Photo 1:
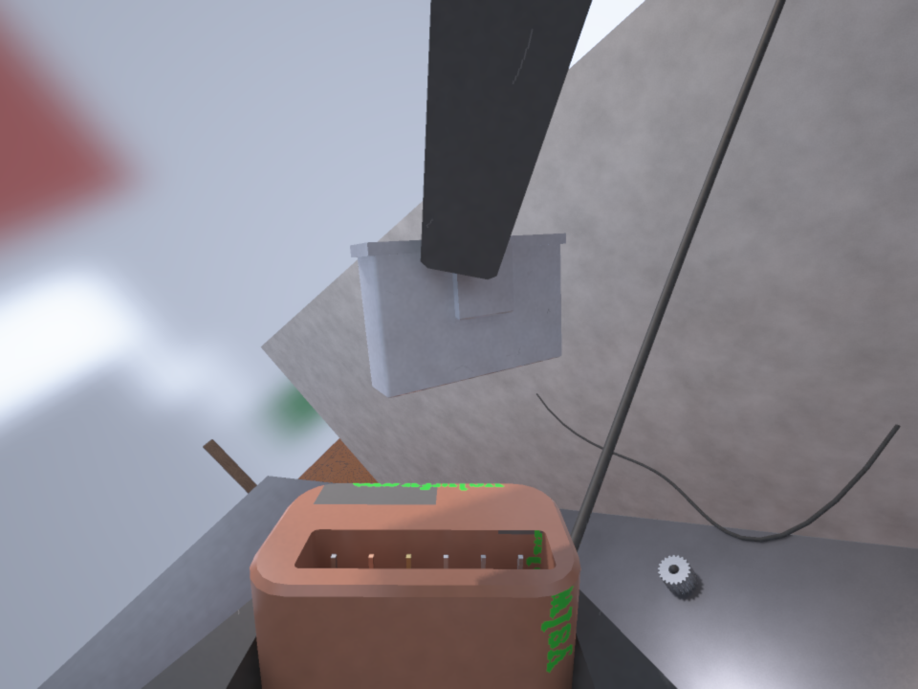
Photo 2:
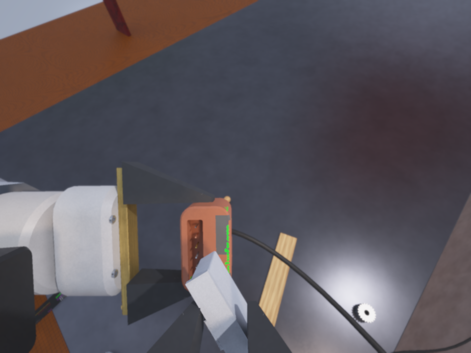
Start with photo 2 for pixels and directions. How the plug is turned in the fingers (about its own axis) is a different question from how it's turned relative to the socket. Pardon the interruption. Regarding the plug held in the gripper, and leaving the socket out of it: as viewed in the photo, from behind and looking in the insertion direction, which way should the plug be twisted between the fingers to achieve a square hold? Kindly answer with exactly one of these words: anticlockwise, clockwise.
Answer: clockwise
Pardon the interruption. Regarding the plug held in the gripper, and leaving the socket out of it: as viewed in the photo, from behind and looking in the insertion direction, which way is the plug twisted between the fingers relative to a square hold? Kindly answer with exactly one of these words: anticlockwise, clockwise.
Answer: anticlockwise
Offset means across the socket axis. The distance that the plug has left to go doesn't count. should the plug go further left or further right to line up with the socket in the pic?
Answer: further left
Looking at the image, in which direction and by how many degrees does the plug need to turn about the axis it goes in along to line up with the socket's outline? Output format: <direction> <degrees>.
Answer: clockwise 30.5
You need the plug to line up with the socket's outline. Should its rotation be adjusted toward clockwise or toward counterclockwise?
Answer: It should be adjusted toward clockwise.
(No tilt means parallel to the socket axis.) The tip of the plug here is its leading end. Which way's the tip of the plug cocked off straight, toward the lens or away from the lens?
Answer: Away
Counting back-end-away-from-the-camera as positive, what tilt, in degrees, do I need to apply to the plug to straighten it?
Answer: 3.9 degrees
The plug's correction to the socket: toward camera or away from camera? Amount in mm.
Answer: Toward camera, 3.1 mm.
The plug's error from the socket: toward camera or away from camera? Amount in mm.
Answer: Away from camera, 3.1 mm.
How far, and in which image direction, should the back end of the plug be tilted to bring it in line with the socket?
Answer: 1.8° to the right
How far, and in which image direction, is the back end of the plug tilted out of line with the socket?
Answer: 1.8° to the left
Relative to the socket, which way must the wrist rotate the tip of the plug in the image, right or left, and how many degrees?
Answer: Left, 1.8 degrees
